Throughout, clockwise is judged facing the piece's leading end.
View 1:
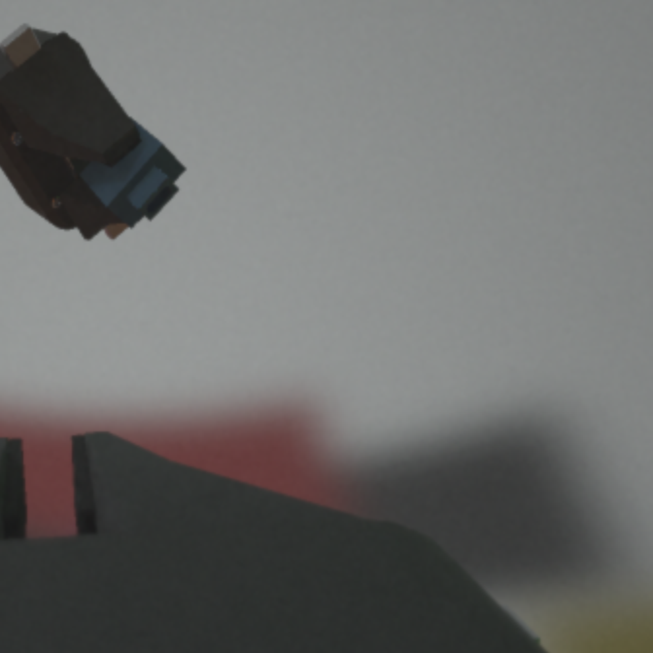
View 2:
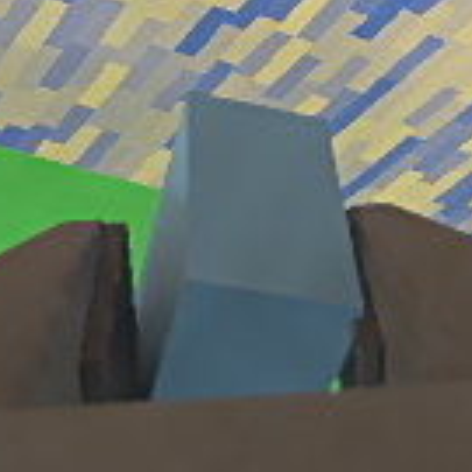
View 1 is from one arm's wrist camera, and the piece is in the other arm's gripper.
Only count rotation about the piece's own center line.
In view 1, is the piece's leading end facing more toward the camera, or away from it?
toward
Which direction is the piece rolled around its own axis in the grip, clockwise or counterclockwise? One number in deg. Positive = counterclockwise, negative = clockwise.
+17
